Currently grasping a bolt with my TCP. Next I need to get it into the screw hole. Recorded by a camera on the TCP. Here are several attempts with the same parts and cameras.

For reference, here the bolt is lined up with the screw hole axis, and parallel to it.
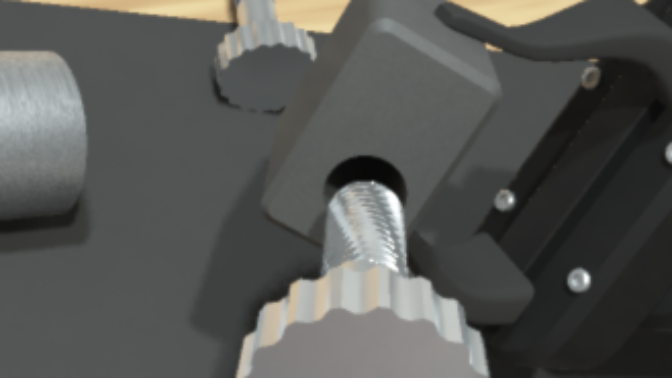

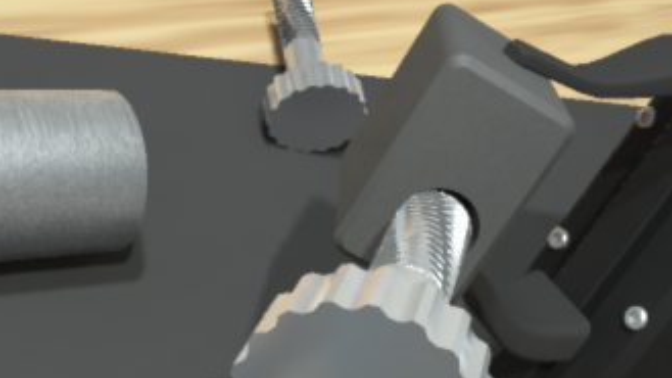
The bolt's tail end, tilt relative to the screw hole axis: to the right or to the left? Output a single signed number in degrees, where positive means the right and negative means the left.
-12
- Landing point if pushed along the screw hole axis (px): (431, 203)

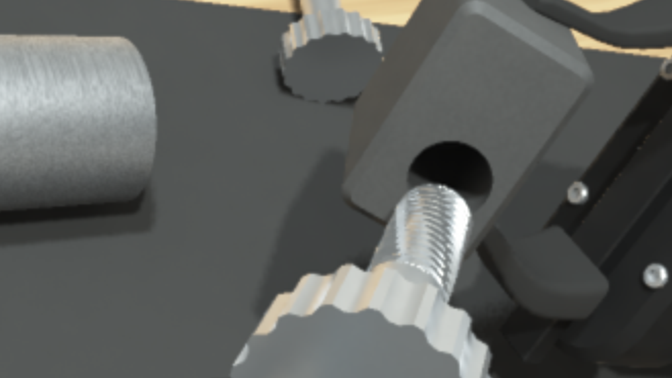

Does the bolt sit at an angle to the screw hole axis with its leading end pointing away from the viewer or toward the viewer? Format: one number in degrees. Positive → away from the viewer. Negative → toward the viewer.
1

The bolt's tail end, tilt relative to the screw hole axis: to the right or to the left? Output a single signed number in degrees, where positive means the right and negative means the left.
-10
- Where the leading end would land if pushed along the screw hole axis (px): (433, 201)
